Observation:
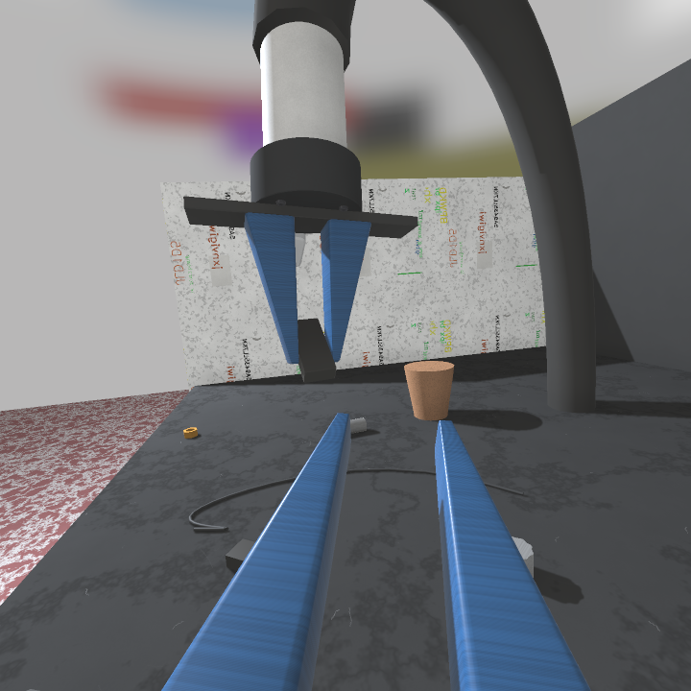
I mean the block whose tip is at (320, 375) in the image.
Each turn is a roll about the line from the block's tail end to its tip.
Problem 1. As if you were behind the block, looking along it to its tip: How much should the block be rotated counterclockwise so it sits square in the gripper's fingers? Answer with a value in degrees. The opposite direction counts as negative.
3
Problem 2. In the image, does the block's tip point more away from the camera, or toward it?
toward
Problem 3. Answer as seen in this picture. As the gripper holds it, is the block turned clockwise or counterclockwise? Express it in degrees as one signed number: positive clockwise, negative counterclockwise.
-3
